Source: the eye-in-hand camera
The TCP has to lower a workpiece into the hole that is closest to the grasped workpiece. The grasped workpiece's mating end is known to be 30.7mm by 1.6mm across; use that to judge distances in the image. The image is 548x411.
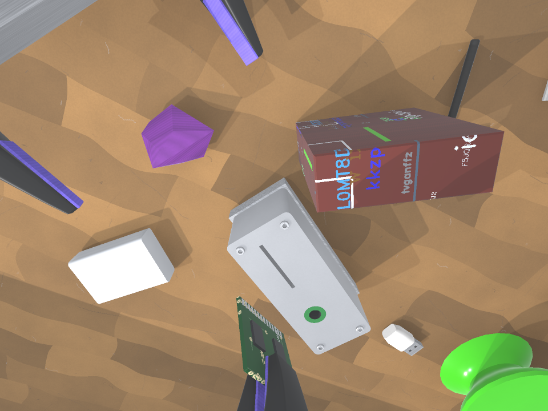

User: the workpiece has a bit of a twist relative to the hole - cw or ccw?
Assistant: ccw

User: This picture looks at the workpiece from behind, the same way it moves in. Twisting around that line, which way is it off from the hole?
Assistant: Counterclockwise.

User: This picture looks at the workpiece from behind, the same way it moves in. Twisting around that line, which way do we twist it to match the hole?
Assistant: Clockwise.

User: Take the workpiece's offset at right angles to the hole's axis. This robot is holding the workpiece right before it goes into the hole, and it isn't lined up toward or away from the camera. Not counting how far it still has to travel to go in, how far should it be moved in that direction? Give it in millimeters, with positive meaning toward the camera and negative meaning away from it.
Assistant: +3.3 mm

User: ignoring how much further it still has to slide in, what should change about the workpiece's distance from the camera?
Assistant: make it closer

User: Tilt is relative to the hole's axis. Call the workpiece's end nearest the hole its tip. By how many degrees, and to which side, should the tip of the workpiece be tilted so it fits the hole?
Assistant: 9.2° to the right

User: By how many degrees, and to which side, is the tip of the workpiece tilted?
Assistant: 9.2° to the left

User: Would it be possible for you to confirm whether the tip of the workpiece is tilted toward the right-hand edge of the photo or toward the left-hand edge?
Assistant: It is tilted toward the left-hand edge.

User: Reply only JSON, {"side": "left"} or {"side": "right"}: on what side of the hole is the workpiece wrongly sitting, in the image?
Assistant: {"side": "left"}
